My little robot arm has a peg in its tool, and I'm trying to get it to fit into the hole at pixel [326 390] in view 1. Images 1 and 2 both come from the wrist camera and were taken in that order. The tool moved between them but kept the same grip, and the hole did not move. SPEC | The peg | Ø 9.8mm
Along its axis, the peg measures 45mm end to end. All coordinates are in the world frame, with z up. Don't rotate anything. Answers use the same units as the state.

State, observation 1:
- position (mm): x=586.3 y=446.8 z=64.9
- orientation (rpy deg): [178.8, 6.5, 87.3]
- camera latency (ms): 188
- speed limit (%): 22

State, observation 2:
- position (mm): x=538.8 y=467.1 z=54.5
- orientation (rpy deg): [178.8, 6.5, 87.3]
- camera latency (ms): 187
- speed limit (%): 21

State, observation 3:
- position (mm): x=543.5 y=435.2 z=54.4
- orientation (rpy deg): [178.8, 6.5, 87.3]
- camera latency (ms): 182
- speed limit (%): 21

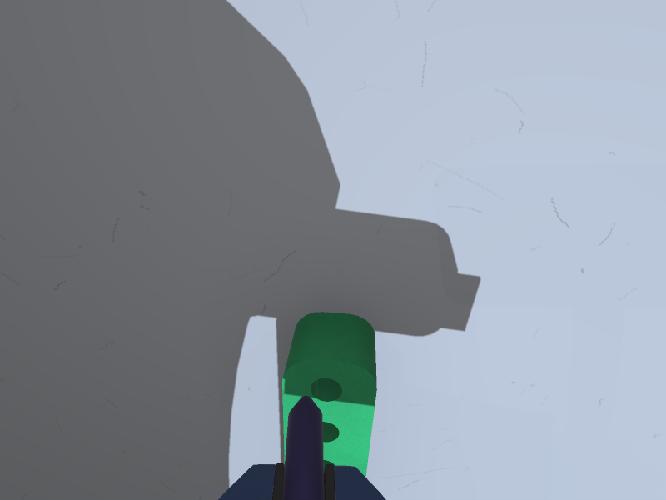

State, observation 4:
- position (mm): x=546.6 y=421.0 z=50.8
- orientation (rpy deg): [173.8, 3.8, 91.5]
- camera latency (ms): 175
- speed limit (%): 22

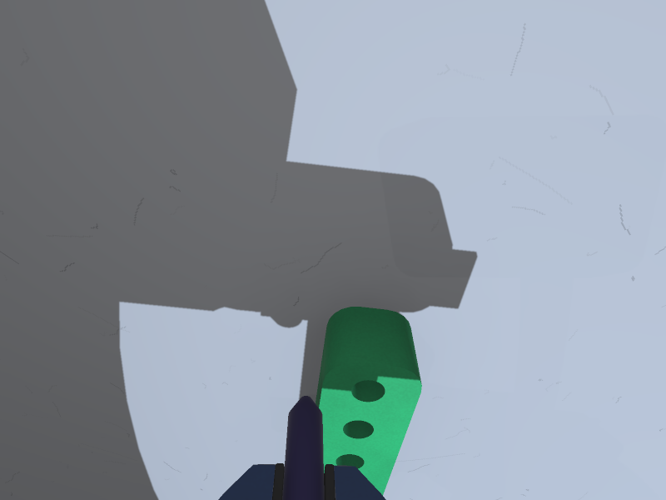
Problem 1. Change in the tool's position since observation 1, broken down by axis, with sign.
x=-39.7 y=-25.8 z=-14.1
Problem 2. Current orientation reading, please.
[173.8, 3.8, 91.5]
